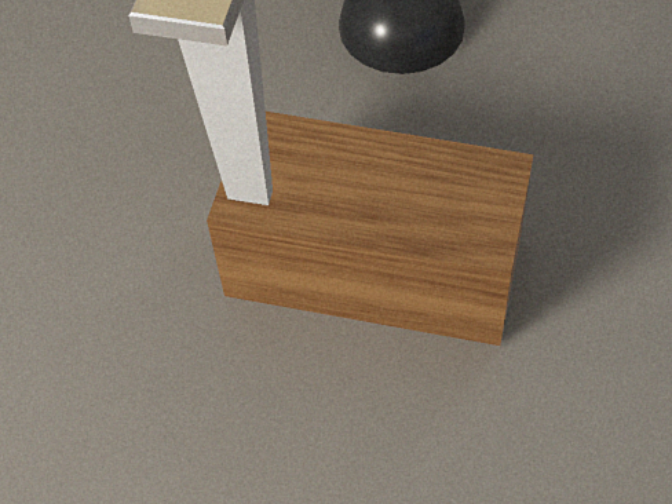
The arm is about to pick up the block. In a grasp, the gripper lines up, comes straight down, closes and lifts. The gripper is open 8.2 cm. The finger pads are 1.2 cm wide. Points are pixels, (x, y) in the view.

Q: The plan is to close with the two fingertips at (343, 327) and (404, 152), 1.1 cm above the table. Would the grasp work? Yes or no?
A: Yes
